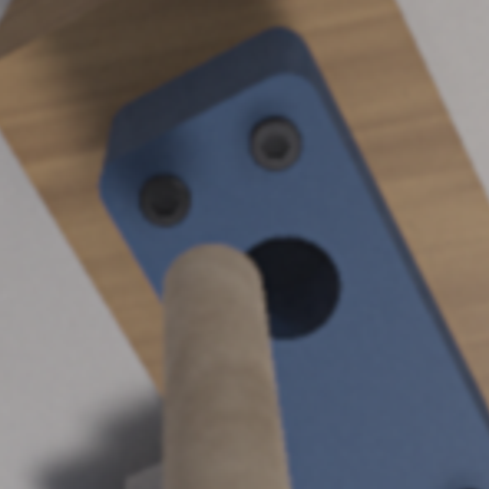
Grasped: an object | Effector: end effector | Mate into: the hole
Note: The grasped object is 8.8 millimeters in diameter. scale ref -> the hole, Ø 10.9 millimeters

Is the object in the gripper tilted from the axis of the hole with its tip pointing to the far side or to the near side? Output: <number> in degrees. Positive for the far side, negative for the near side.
-1
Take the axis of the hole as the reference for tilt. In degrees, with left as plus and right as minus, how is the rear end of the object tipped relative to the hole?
-2°
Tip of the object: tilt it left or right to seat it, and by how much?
Right by 2°
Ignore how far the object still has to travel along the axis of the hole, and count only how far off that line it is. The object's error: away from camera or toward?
Toward the camera.
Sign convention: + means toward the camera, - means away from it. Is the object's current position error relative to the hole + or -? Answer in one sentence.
The error is +.
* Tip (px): (212, 290)
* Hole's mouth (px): (285, 289)
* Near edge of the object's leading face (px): (209, 244)
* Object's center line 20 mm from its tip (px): (219, 389)
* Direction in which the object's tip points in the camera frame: [-0.05, -0.49, 0.87]
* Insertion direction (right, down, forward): [-0.02, -0.48, 0.88]
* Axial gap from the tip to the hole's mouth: 12 mm
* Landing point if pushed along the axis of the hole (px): (212, 243)
